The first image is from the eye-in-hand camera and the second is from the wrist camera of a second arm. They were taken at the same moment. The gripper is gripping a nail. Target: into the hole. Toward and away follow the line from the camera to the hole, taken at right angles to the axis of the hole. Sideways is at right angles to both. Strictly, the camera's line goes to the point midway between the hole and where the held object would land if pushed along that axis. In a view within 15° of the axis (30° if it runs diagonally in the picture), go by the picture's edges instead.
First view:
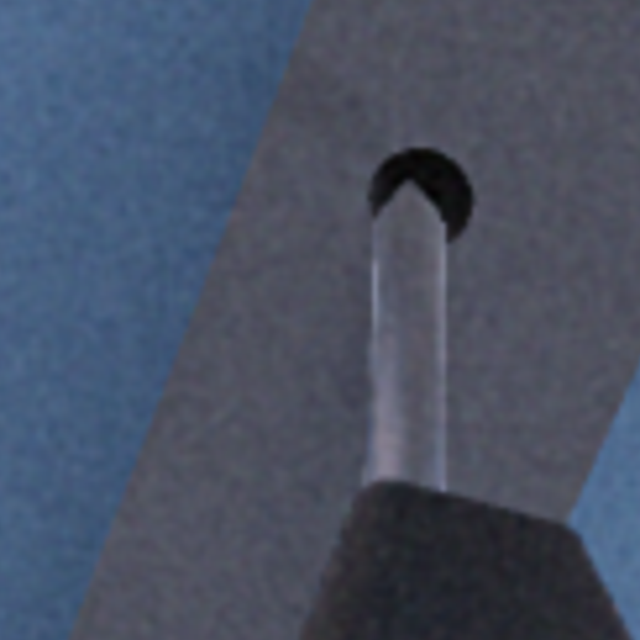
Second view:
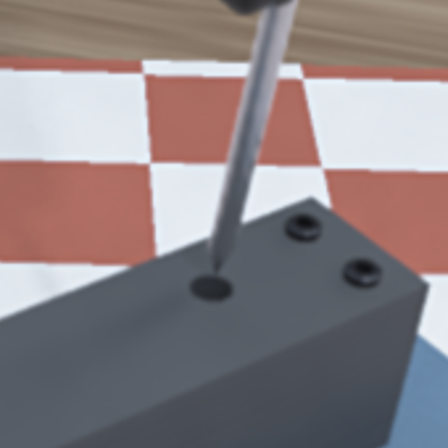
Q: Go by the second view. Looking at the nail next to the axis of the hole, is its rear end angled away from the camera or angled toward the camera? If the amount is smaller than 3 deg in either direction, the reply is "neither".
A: Toward

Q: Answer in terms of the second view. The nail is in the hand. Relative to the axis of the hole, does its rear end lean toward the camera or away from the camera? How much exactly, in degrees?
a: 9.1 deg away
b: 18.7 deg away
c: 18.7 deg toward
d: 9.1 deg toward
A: d

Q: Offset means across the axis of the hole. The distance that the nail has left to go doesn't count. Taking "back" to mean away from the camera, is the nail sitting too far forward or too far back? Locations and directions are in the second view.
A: too far back

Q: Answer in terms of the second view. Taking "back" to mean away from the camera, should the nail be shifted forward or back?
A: forward

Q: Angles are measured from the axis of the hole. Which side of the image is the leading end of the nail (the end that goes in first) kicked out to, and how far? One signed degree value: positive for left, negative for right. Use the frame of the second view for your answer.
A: 3.8°

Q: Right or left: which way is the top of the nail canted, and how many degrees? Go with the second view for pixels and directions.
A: Right, 3.8 degrees

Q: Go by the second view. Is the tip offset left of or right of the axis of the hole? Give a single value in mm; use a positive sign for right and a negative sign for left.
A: 0.2

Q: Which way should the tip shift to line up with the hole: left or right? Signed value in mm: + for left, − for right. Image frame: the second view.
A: 0.2

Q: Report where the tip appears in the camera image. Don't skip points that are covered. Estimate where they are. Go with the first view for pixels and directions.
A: (409, 184)

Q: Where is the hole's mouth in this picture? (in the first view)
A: (420, 199)

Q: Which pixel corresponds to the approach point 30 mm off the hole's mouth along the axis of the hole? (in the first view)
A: (304, 481)

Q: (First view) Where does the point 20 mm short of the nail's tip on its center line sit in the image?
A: (405, 415)

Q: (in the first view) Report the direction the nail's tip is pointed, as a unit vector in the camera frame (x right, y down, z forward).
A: [0.01, -0.48, 0.88]

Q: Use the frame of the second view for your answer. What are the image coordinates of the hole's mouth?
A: (211, 288)

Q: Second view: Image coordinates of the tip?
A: (215, 272)

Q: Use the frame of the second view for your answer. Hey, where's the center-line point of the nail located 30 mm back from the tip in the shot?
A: (271, 39)

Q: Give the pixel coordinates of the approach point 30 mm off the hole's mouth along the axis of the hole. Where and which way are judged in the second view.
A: (248, 25)

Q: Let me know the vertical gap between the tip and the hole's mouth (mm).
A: 1.3 mm

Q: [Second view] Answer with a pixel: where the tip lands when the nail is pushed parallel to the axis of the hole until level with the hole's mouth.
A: (214, 282)

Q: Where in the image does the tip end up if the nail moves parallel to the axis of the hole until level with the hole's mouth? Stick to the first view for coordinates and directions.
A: (413, 174)

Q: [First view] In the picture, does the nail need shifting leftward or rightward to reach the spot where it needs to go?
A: It needs shifting rightward.
